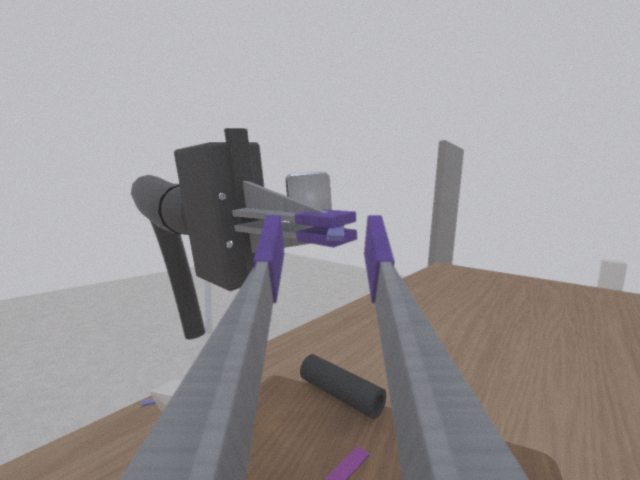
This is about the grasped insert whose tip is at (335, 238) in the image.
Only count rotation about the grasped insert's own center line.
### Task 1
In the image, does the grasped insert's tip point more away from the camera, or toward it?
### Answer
toward

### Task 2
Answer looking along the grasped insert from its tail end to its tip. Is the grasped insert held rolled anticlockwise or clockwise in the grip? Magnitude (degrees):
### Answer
anticlockwise, 6 degrees
